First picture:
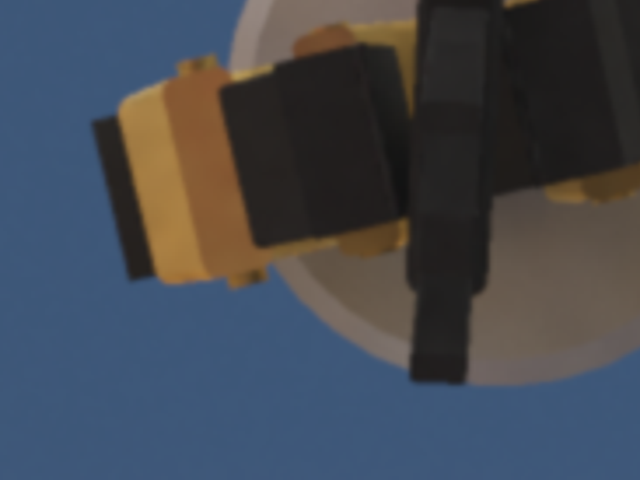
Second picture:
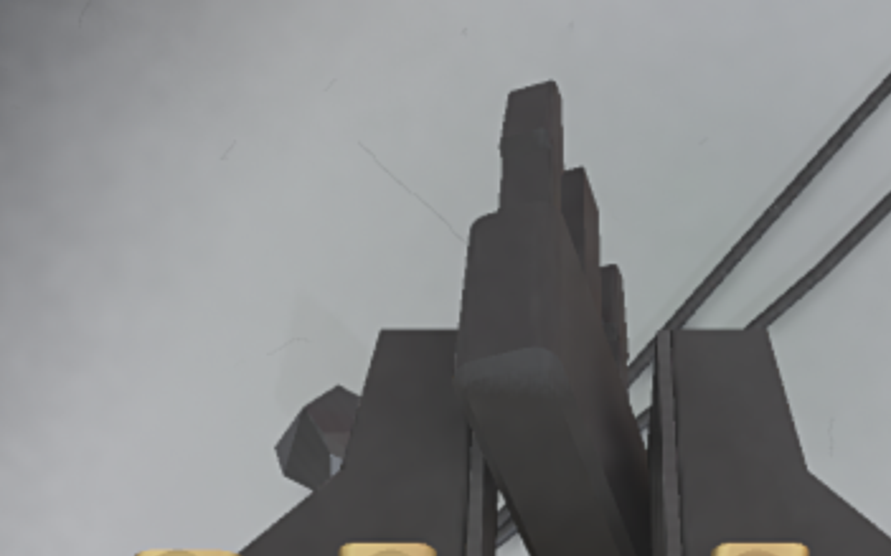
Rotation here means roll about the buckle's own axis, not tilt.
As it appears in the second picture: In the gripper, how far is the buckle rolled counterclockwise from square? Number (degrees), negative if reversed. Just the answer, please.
17
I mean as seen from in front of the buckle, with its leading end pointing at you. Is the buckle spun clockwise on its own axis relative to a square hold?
yes
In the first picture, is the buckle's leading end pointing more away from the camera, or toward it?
toward
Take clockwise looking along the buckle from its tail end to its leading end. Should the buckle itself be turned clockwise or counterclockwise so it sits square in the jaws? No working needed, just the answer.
clockwise
